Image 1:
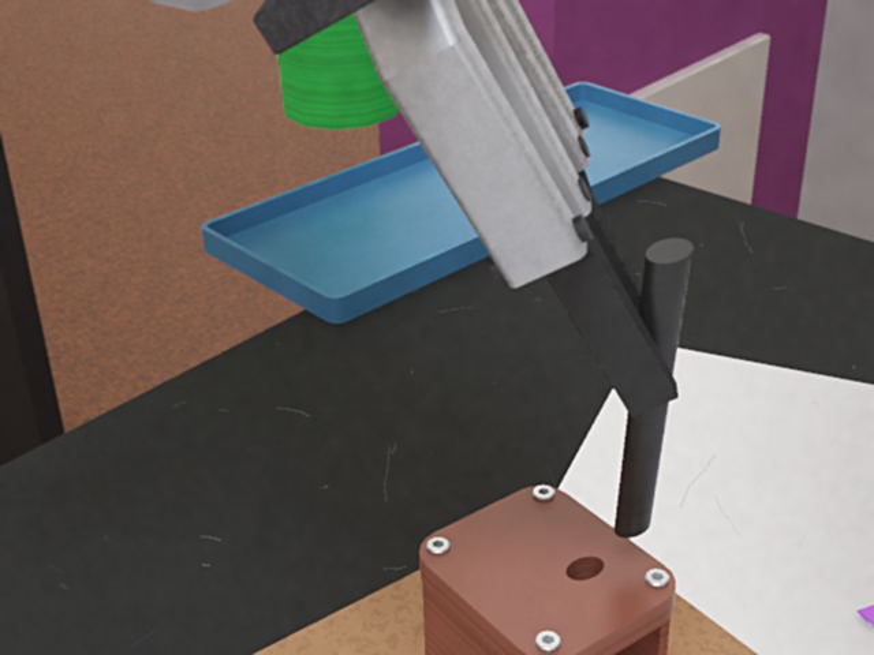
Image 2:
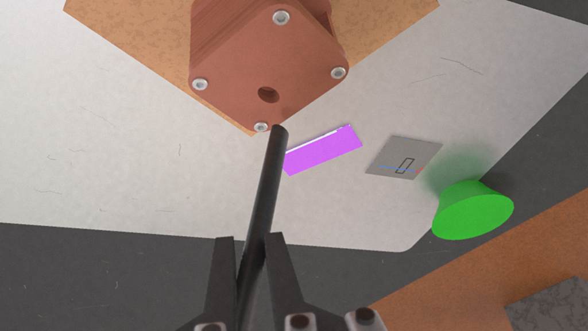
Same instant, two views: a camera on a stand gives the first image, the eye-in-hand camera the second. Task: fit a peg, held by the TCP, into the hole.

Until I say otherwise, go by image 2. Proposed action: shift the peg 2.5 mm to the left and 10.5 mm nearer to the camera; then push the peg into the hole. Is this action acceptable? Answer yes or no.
No. Swing the peg's tail end 14° to the right, pivoting on its tip. Twist it 11° anticlockwise, as seen from its tail end. Then make that move, and guide it straight in.
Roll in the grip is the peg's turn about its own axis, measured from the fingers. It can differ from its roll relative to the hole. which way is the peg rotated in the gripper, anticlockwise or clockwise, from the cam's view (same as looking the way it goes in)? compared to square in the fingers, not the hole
anticlockwise
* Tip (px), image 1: [632, 526]
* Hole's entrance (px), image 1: [585, 568]
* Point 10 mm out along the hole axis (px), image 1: [586, 534]
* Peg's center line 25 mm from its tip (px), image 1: [641, 456]
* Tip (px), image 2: [280, 132]
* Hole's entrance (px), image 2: [268, 95]
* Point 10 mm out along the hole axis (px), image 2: [270, 113]
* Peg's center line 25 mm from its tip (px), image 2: [269, 183]
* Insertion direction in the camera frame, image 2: [-0.12, -0.77, 0.63]
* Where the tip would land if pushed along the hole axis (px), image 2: [277, 113]
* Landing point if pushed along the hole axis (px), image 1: [629, 560]
